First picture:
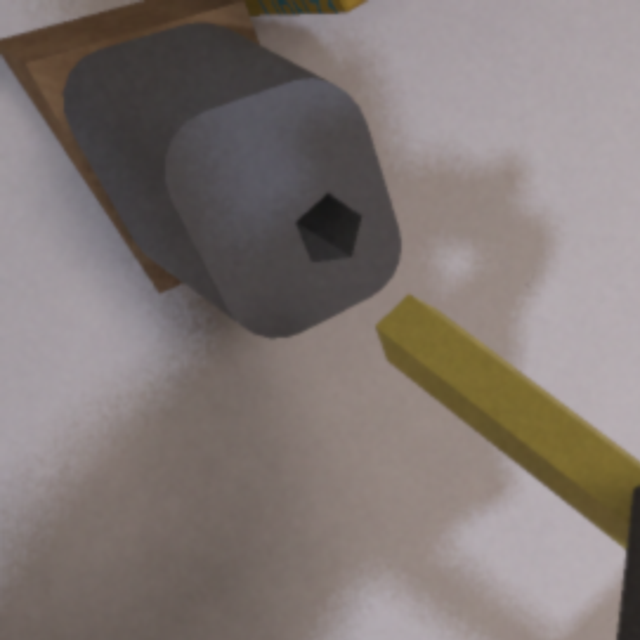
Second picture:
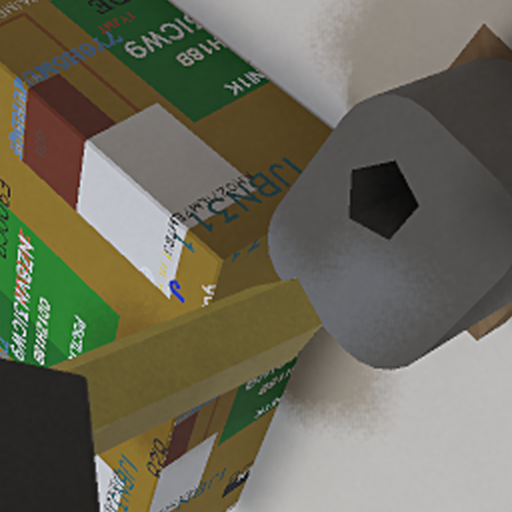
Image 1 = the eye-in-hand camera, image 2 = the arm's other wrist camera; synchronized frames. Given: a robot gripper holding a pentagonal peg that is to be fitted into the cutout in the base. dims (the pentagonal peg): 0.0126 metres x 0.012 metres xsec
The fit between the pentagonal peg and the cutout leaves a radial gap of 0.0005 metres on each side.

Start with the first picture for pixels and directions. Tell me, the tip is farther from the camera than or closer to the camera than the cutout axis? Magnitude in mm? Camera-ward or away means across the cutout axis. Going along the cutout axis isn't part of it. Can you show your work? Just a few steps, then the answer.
The first picture: tip at (407, 328), cutout at (330, 230)
The second picture: tip at (283, 317), cutout at (380, 199)
Let g be the gap along the axis, d the offset away from the first picture's camera, and s the offset downward in the first picture
s ≈ 7.4 mm
In the first picture it looks 16.8 mm out along the axis: 0.6 g + 0.8 d - 0.02 s = 16.8
In the second picture it looks 19.1 mm out along the axis: 0.56 g - 0.43 d - 0.71 s = 19.1
Solving: g = 37.9 mm, d = -7.3 mm
So: 7.3 mm closer
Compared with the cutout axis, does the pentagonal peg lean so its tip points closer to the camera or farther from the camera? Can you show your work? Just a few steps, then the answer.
Tip at (407, 328)
30 mm back along its center line: (529, 422)
If it were straight, that would be at (526, 407)
The difference has a component of 11.3 px farther from the camera
At about 4.1 px/mm, that's 11.3 / 4.1 = 2.8 mm
Its back end leans asin(2.8 / 30) = 5° that way, so its tip points closer to the camera
So: closer
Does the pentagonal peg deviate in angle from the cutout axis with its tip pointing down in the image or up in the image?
up
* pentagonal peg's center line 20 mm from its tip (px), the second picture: (207, 350)
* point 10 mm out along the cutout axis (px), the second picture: (347, 214)
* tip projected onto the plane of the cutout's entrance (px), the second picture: (415, 248)
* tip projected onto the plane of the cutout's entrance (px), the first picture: (279, 243)
